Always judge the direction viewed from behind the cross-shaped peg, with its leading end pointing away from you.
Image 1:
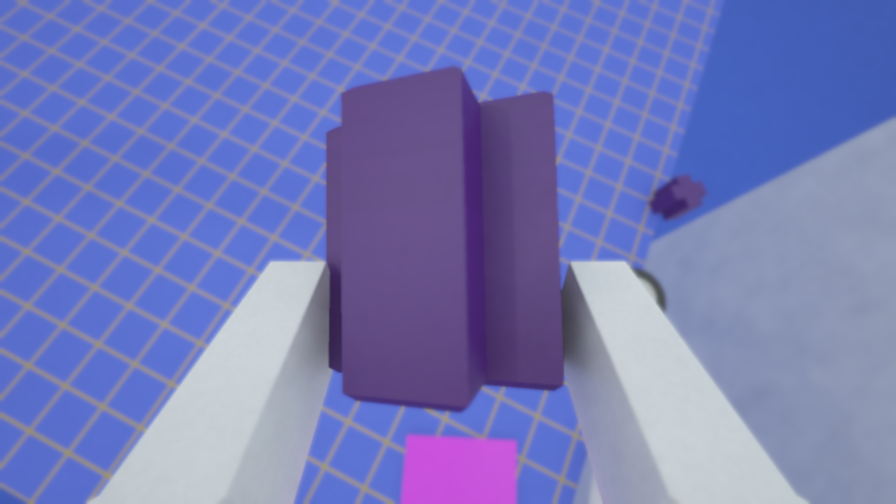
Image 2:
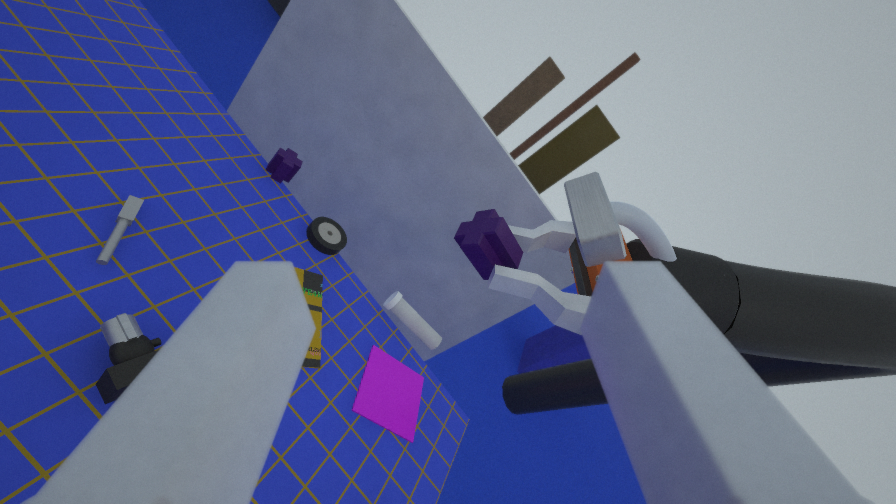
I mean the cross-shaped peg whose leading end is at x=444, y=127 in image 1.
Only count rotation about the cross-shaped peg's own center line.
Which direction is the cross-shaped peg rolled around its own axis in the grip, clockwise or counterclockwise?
Counterclockwise
